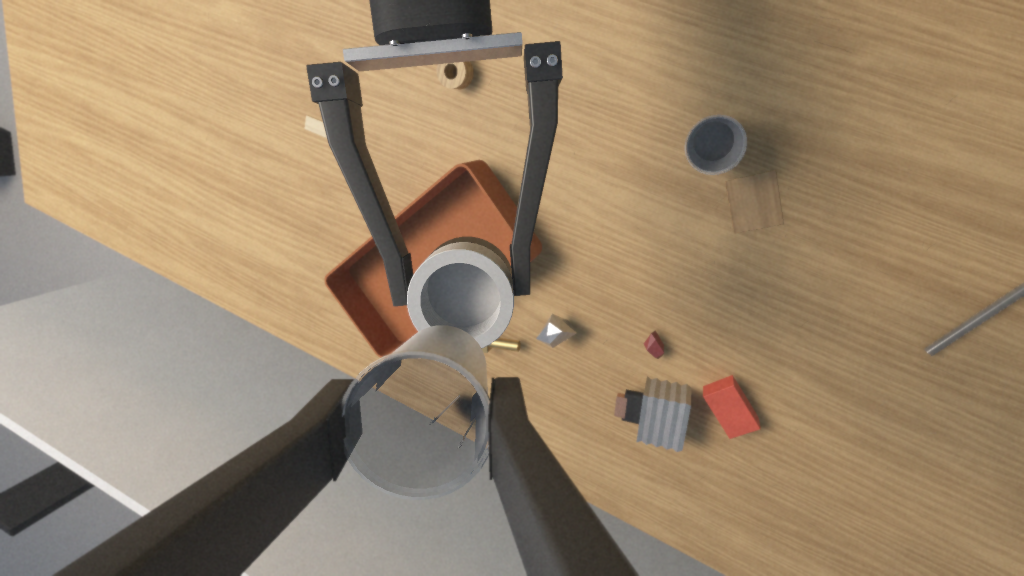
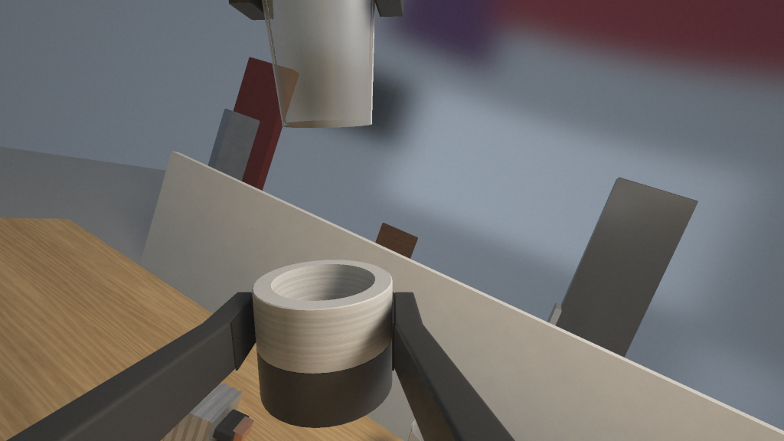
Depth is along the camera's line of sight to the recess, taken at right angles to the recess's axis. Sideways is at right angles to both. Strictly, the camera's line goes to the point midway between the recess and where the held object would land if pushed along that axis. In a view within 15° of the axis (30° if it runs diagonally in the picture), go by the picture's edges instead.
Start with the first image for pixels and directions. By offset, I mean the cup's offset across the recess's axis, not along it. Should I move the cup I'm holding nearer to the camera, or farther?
I should move it nearer.
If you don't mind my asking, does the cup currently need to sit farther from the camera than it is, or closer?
closer
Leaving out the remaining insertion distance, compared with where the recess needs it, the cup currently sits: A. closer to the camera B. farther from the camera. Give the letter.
B
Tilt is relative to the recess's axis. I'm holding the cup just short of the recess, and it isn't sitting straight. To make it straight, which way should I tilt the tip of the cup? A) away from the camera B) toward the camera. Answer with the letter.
B
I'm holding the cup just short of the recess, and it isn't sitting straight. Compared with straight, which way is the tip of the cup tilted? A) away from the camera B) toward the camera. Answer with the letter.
A
